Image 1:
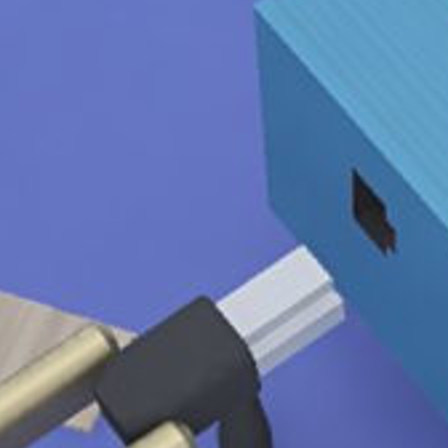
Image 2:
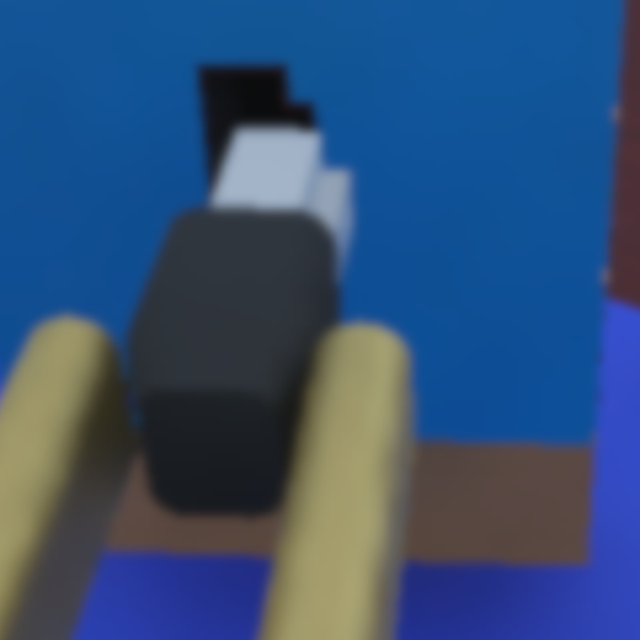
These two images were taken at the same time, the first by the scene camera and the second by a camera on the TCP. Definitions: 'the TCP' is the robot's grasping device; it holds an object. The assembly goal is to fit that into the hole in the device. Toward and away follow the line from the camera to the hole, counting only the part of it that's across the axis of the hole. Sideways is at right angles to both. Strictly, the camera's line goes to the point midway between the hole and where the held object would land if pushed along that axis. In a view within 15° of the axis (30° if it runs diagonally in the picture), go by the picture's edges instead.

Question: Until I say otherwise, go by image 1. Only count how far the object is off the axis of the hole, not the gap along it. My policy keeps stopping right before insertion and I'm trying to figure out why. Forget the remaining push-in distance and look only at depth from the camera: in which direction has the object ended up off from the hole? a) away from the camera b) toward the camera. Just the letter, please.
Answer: b
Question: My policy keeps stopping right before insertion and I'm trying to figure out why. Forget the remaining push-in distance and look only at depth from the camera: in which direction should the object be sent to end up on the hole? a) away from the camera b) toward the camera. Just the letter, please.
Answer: a
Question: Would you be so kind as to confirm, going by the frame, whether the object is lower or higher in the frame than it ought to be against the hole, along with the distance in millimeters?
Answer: Lower, 4.8 mm
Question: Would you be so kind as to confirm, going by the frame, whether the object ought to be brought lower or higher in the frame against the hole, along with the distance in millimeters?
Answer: Higher, 4.8 mm
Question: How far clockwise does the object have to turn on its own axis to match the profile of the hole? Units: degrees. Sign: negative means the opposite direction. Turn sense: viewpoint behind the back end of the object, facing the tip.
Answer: 0.0
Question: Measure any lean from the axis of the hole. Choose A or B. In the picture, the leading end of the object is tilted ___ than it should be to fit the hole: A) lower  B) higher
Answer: B
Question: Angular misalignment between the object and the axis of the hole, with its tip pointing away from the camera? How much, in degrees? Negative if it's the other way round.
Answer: -3.9
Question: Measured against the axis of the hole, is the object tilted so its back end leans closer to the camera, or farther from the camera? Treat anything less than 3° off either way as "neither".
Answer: Farther
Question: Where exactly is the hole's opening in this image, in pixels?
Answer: (369, 212)
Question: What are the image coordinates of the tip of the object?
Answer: (321, 281)
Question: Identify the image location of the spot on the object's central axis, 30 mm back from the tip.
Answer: (143, 403)
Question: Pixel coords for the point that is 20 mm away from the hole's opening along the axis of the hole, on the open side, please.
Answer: (251, 283)
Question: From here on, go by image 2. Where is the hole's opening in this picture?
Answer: (247, 135)
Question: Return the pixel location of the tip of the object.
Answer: (284, 194)
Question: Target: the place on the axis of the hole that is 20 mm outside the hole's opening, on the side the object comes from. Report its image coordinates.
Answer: (203, 229)
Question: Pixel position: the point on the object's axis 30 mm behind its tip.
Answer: (224, 410)
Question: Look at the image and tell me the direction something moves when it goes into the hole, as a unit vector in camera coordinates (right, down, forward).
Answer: [0.04, -0.54, 0.84]
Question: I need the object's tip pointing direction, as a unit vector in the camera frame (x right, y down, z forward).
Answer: [0.02, -0.61, 0.79]
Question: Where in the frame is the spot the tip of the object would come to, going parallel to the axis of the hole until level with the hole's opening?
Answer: (304, 141)
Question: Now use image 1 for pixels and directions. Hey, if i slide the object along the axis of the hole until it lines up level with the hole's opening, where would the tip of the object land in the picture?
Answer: (390, 239)
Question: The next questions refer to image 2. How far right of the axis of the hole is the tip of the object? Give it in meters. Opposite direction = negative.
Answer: 0.0048
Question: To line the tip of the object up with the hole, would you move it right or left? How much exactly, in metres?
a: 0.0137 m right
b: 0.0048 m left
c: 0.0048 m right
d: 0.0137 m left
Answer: b
